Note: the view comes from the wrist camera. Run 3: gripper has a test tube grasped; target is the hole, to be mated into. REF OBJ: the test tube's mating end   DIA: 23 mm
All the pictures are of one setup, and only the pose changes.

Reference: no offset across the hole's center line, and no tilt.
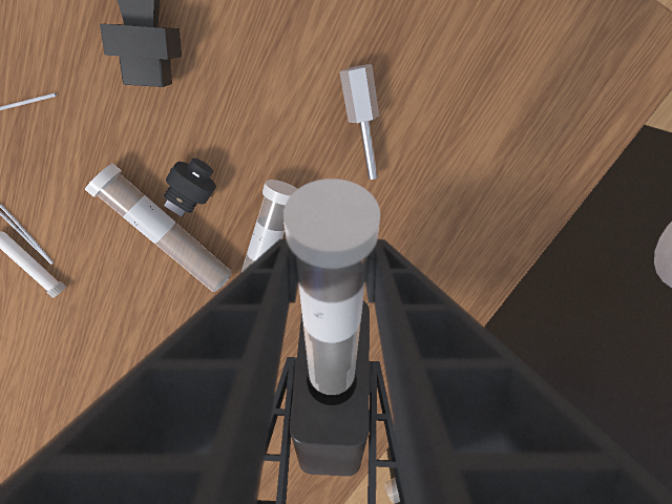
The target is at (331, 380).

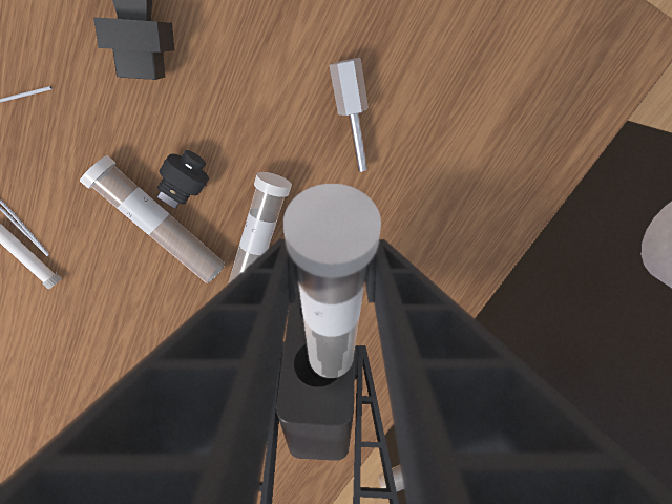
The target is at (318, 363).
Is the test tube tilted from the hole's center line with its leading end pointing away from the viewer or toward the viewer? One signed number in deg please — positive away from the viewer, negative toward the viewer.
6

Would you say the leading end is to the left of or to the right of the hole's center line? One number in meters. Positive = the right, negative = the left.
0.0068

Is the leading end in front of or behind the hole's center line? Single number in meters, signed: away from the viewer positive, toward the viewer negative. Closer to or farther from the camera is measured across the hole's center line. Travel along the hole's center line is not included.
-0.0008
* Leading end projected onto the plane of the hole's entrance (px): (331, 363)
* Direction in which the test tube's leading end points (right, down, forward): [-0.01, 0.52, 0.86]
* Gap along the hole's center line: 0.0098 m

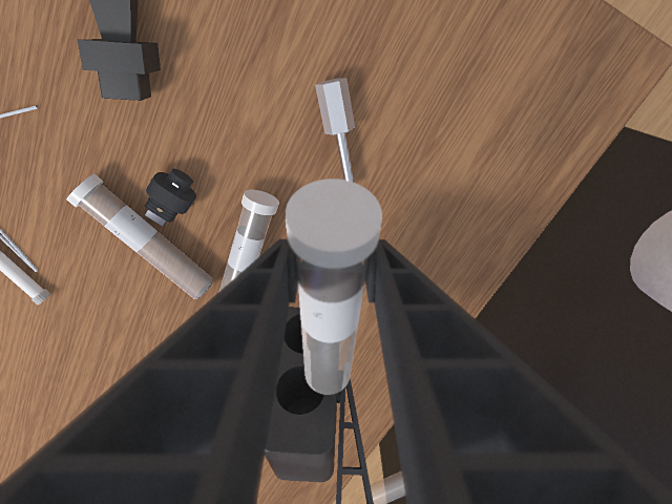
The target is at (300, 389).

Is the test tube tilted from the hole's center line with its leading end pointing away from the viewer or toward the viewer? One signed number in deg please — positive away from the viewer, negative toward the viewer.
0

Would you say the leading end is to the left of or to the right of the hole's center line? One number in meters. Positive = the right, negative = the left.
0.0149

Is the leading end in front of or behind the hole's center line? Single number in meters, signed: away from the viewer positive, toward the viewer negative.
0.0002
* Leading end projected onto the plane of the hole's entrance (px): (328, 386)
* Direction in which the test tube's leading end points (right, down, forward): [-0.03, 0.60, 0.80]
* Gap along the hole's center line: 0.0188 m

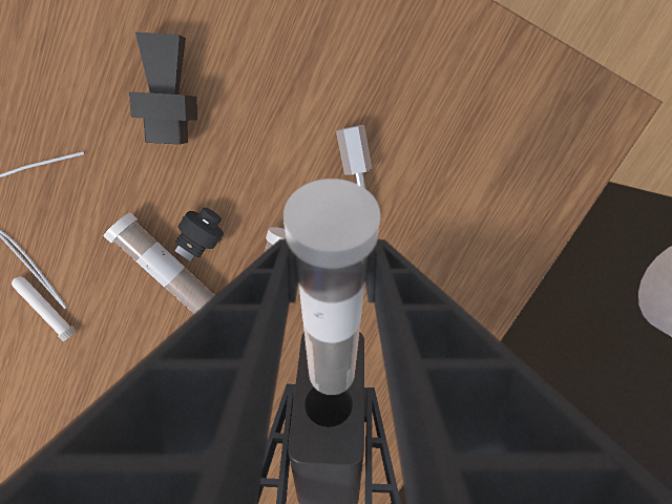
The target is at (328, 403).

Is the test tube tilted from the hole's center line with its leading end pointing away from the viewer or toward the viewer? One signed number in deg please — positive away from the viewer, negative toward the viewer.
9

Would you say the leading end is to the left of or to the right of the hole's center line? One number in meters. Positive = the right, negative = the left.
0.0020

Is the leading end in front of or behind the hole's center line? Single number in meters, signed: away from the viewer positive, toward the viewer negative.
0.0014
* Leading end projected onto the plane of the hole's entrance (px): (332, 401)
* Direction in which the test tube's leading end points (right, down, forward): [-0.01, 0.60, 0.80]
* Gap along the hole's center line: 0.0298 m

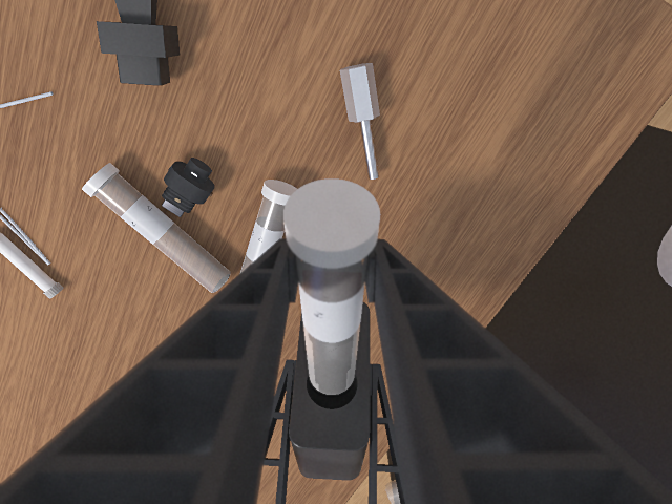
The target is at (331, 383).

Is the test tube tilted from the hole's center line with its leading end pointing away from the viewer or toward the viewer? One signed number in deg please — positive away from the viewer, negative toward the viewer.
0

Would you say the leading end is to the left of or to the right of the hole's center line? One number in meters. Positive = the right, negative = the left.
-0.0001

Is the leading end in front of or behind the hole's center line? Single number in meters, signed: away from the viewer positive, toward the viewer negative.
0.0027
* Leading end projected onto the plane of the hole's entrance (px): (331, 378)
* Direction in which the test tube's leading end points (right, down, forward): [-0.01, 0.60, 0.80]
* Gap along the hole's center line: 0.0073 m

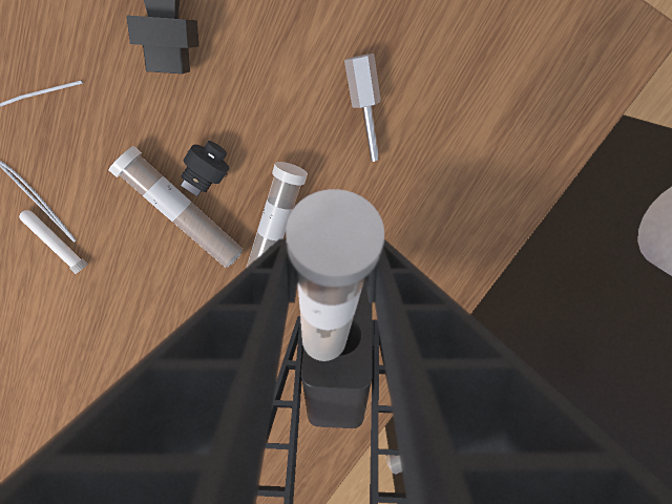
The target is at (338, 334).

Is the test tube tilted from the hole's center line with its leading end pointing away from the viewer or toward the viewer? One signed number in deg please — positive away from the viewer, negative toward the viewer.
11

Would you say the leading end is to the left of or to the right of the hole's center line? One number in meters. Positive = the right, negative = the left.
-0.0080

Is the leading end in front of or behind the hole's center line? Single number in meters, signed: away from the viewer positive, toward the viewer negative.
-0.0128
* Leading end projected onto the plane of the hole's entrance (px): (324, 355)
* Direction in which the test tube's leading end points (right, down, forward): [-0.05, 0.43, 0.90]
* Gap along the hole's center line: 0.0204 m
